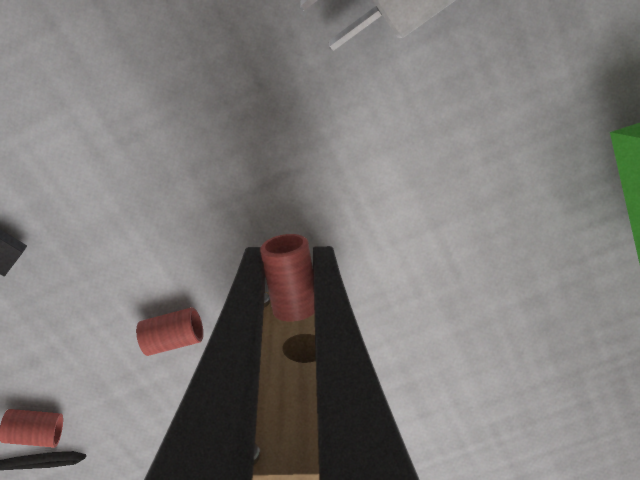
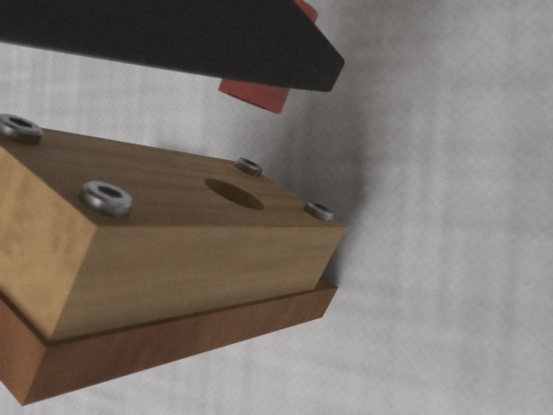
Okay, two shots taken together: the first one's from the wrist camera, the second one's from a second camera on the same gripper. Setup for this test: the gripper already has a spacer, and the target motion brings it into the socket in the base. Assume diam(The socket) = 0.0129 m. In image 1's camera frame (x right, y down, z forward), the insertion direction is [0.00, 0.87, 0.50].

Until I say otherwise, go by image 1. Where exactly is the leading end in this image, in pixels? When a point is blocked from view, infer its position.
(295, 308)
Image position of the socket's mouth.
(305, 347)
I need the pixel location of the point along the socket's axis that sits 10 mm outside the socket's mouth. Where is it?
(304, 319)
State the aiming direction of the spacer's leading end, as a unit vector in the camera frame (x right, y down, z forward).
[0.14, 0.89, 0.44]
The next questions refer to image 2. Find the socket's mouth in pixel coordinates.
(234, 193)
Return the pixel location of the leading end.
(249, 102)
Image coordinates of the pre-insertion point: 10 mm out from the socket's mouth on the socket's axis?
(256, 148)
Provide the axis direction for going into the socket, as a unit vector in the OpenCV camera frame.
[-0.43, 0.87, 0.23]
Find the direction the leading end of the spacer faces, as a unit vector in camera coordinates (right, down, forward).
[-0.36, 0.93, 0.10]
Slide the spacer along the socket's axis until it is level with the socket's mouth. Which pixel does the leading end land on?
(210, 186)
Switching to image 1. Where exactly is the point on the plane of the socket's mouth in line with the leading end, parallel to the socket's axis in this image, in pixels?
(296, 359)
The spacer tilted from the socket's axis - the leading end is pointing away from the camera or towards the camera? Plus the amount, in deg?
Towards, 4°
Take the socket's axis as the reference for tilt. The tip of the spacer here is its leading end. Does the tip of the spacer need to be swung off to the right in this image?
No.
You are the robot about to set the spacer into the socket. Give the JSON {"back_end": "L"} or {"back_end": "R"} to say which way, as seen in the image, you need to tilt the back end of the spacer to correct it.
{"back_end": "R"}
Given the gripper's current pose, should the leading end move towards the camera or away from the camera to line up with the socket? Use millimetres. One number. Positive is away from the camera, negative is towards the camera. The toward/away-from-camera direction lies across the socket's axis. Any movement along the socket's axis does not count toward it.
5.1
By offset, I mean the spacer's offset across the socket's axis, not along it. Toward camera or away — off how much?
5.1 mm toward the camera.
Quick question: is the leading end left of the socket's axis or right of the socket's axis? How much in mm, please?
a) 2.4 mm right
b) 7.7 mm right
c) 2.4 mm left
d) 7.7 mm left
c
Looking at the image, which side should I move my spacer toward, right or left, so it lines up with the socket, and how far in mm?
Right, 2.4 mm
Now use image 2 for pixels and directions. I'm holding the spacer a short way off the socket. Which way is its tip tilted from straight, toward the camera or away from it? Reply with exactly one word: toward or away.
toward
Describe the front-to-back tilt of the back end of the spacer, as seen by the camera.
Leaning away from the camera
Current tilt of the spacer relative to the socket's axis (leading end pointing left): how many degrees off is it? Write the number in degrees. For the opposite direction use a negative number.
-4
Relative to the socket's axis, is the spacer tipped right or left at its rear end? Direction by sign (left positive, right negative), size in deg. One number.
4
